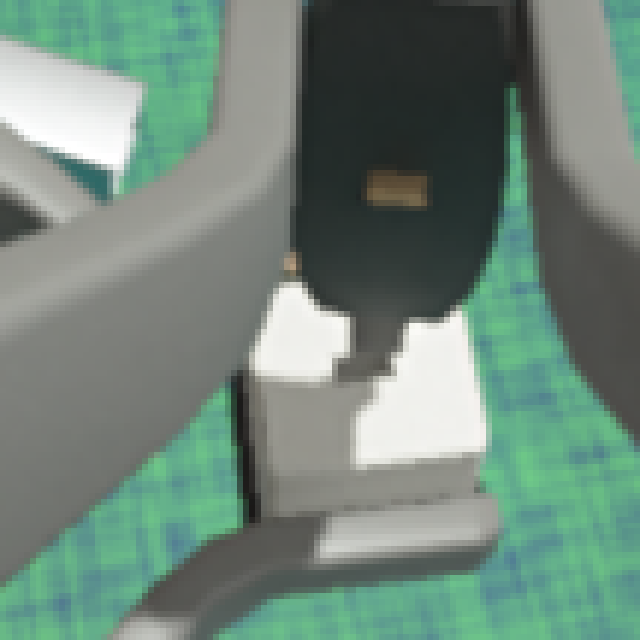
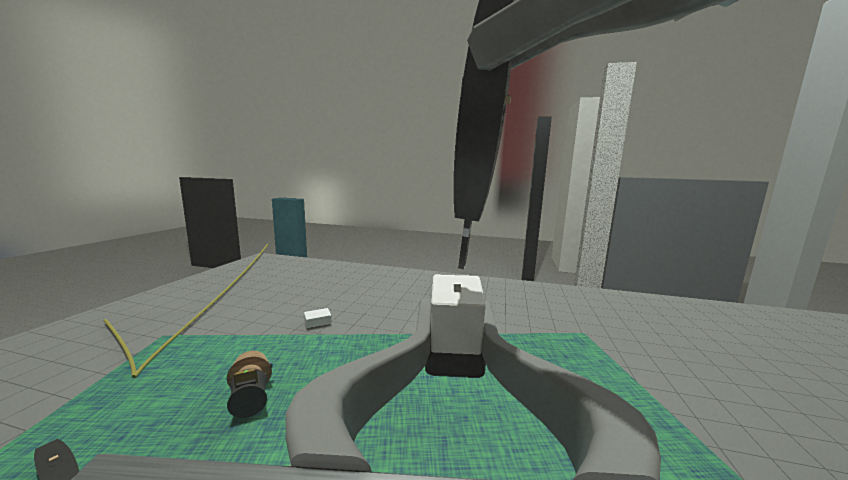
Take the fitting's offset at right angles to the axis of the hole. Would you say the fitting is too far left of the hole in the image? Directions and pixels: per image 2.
No
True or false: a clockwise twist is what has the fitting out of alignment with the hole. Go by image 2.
True
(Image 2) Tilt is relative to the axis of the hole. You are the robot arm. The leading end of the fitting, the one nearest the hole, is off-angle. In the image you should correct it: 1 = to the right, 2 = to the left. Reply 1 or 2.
1
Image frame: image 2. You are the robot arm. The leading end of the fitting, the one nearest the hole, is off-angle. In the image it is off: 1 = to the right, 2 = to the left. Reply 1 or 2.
2
